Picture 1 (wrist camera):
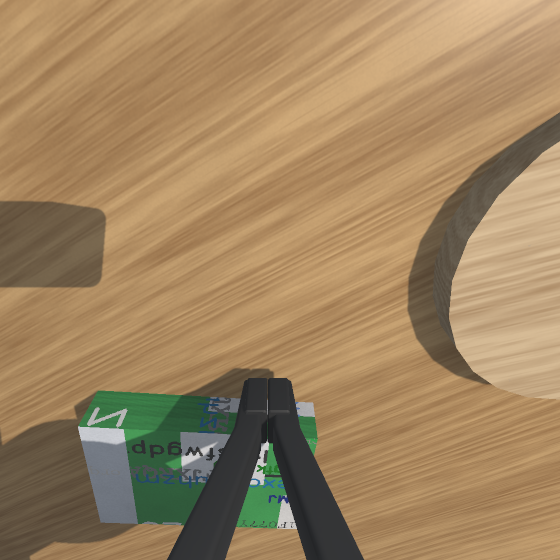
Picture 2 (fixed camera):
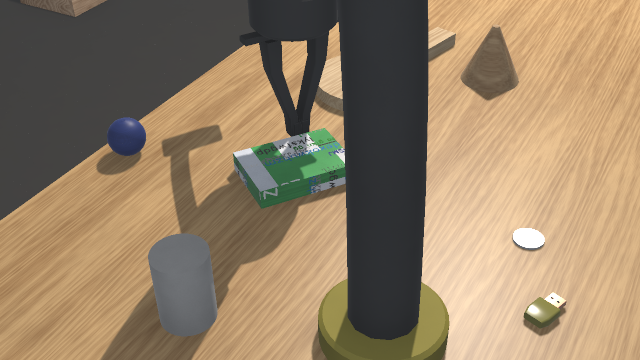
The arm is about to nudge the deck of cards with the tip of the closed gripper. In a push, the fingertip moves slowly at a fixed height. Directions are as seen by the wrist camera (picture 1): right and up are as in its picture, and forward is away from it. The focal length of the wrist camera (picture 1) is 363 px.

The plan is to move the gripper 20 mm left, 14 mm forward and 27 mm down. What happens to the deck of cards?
It slides along with almost no turn.

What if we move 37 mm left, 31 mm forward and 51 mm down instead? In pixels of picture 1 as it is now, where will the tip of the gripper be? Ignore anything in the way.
(190, 480)

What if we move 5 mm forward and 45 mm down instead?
(268, 499)
